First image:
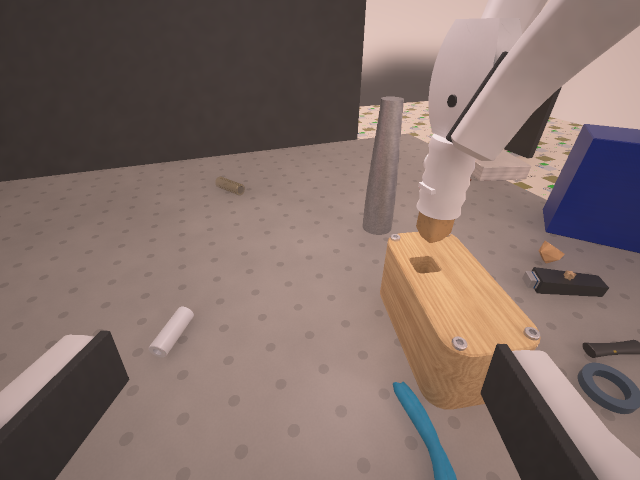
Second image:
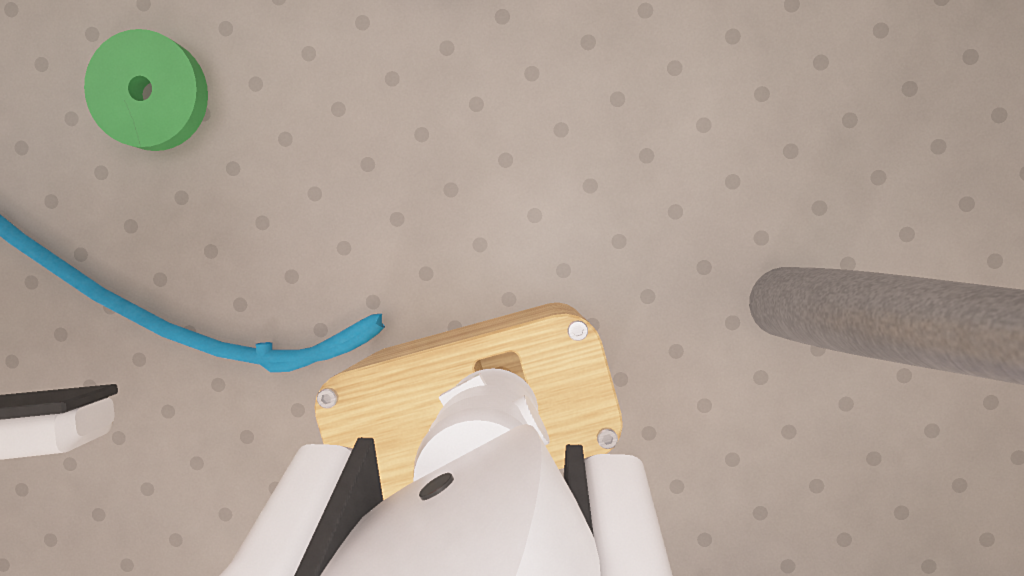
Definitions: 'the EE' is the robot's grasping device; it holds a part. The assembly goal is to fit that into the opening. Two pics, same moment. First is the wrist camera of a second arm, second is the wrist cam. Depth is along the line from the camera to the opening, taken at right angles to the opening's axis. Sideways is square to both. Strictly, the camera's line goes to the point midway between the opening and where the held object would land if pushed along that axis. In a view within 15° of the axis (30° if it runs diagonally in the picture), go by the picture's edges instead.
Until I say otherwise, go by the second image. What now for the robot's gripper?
Roll the part 14° clockwise, as seen from its back end. Then guide it straight in.
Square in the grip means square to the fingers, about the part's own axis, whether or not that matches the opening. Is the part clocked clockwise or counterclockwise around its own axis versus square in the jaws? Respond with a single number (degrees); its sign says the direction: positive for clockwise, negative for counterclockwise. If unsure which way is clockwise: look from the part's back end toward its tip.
-30
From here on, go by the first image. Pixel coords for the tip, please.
(431, 237)
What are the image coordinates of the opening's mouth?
(424, 263)
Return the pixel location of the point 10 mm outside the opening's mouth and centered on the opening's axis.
(428, 247)
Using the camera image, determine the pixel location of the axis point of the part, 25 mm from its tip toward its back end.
(443, 188)
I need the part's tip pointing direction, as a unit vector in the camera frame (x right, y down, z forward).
[0.00, 0.81, 0.58]
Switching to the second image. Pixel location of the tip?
(496, 393)
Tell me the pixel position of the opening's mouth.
(500, 378)
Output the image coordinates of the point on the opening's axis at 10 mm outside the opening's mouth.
(498, 387)
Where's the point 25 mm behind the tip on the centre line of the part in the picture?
(487, 429)
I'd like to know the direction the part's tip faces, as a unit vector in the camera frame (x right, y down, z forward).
[0.03, -0.05, 1.00]
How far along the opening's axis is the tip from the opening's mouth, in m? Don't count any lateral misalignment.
0.0161 m
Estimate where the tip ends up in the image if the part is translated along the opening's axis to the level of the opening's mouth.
(500, 378)
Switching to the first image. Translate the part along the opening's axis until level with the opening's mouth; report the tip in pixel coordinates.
(424, 263)
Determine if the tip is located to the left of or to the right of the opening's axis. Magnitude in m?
0.0001 m left
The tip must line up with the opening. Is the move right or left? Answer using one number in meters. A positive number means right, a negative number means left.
0.0001
